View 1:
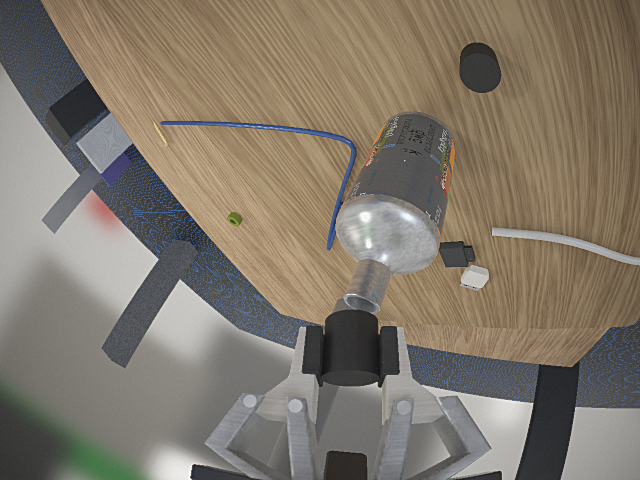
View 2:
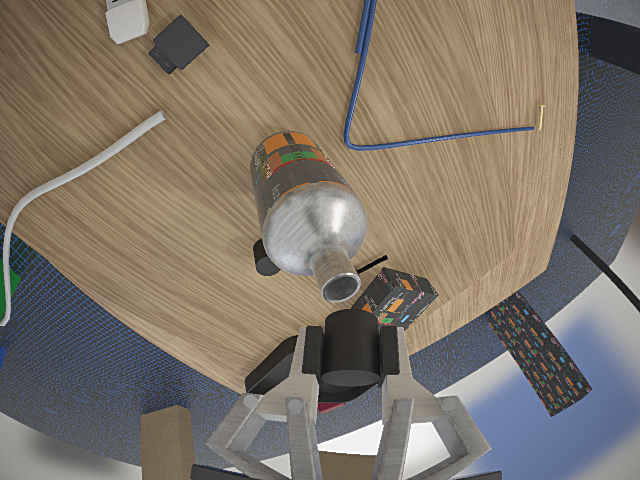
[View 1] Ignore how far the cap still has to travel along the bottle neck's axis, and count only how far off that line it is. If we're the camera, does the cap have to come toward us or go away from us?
away from us
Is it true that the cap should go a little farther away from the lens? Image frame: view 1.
Yes
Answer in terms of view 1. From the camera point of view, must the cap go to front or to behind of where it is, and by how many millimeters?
To behind, 7.3 mm
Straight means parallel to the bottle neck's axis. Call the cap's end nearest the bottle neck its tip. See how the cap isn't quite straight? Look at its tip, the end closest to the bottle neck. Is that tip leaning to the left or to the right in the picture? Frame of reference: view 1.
Left
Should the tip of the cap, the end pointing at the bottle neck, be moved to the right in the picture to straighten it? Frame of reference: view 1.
Yes
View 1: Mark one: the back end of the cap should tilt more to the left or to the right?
left
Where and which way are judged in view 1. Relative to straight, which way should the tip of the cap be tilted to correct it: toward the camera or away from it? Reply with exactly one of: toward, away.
toward
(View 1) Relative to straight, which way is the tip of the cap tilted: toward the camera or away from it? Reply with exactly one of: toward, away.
away
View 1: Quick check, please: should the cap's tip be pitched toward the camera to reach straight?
Yes
